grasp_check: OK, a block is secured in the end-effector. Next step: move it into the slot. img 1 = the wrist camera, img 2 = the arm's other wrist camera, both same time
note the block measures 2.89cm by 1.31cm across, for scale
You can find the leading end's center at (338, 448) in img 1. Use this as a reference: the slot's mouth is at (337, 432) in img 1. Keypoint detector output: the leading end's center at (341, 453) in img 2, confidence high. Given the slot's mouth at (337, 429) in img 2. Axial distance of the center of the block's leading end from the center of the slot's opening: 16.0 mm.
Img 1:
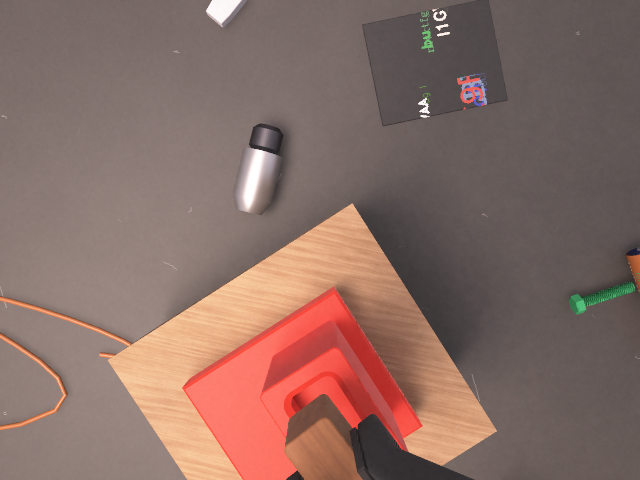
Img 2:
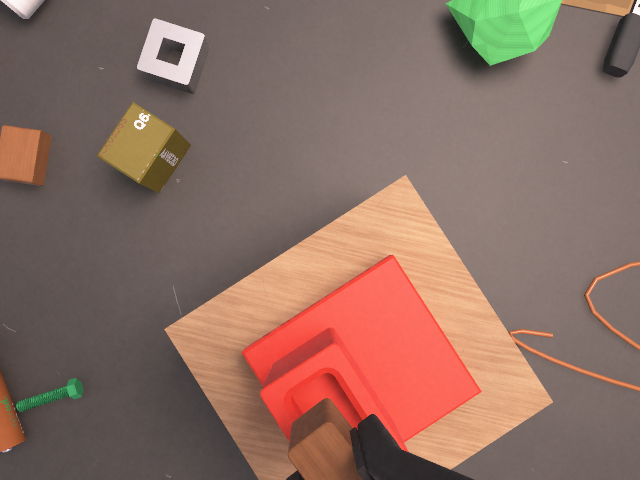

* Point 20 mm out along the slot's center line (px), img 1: (340, 461)
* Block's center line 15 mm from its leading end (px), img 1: (340, 472)
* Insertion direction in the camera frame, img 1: [-0.01, -0.04, 1.00]
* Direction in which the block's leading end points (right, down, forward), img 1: [-0.01, 0.00, 1.00]
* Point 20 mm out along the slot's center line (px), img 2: (340, 451)
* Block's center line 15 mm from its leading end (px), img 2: (344, 476)
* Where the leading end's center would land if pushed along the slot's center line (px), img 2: (338, 434)
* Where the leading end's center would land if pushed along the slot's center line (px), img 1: (335, 426)

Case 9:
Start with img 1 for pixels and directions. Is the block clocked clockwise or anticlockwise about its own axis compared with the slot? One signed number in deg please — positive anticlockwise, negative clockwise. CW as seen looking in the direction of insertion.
5

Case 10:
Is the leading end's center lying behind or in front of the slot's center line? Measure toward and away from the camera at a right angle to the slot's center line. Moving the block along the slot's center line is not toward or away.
In front

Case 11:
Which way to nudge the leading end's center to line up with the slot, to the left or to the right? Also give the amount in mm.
Right, 0.3 mm

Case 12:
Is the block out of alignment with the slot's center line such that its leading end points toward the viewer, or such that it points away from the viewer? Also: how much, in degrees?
Away, 2 degrees

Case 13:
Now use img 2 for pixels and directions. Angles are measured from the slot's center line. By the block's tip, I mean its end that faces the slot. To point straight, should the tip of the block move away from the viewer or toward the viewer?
away

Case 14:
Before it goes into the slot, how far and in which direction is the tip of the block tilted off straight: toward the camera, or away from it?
2° toward the camera
